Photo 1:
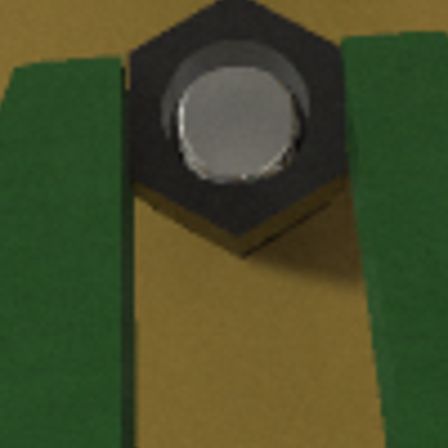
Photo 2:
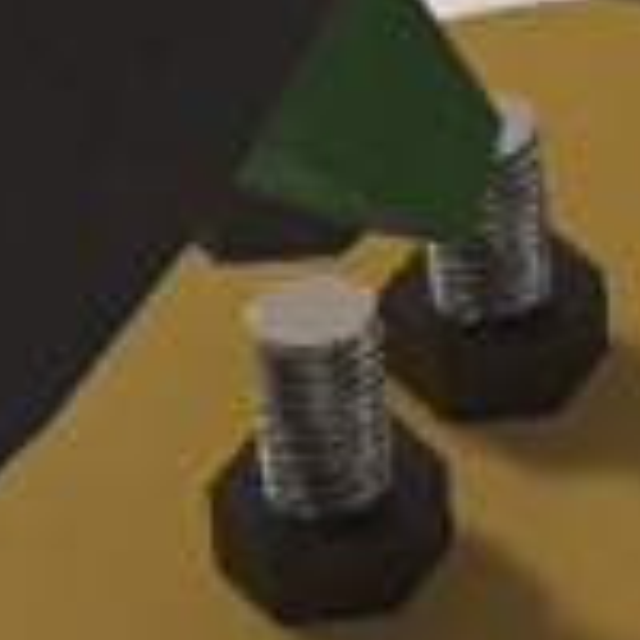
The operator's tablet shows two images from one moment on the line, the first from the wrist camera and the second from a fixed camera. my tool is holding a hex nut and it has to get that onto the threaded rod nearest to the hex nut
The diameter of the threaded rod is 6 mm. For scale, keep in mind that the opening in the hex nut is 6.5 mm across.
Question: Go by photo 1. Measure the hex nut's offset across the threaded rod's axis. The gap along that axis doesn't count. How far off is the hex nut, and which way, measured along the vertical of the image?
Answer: 1.8 mm toward the bottom

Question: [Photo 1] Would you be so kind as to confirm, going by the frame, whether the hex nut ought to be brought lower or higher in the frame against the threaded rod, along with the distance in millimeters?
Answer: Higher, 1.8 mm

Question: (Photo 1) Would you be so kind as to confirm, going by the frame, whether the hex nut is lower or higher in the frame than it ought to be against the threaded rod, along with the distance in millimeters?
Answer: Lower, 1.8 mm

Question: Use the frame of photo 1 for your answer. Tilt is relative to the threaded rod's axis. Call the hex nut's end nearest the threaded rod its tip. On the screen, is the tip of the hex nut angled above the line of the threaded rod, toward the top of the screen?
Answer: No

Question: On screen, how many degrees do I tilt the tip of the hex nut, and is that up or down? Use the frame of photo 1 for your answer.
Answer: 3.8°, up
